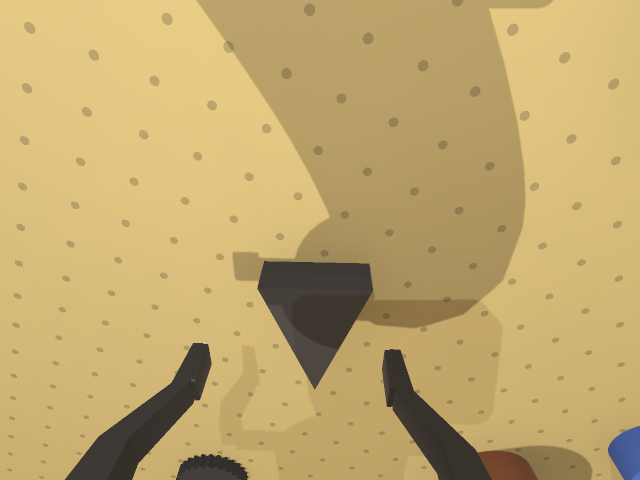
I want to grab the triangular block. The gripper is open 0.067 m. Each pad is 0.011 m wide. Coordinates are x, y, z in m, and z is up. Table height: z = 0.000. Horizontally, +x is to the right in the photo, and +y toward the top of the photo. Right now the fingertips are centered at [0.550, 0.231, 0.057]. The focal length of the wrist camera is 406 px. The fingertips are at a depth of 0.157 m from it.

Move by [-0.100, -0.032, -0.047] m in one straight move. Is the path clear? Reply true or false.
true

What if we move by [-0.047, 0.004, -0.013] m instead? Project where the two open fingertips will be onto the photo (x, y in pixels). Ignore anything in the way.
[103, 321] and [265, 326]
